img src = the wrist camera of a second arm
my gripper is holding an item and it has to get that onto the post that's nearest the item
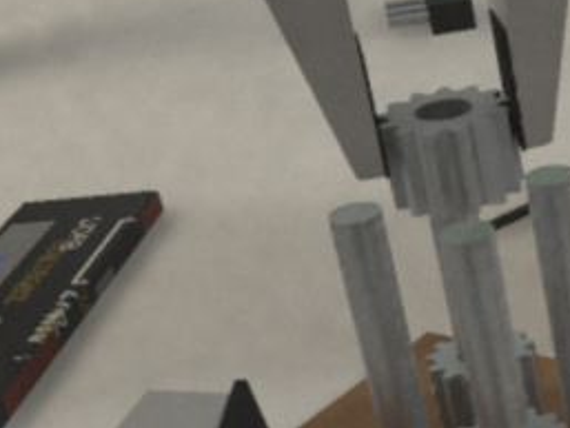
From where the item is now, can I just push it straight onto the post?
Yes. It's lined up and straight, so push it straight on.

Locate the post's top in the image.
(466, 231)

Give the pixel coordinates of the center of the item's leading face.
(459, 190)

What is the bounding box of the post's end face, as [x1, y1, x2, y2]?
[438, 219, 493, 243]

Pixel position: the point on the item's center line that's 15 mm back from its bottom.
(444, 115)

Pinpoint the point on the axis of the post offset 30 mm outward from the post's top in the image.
(437, 82)

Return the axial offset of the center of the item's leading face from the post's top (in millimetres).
9 mm

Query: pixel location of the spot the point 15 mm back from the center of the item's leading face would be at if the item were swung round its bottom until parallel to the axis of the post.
(444, 115)

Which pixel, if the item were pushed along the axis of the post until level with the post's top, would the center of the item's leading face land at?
(467, 231)

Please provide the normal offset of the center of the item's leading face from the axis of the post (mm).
0 mm
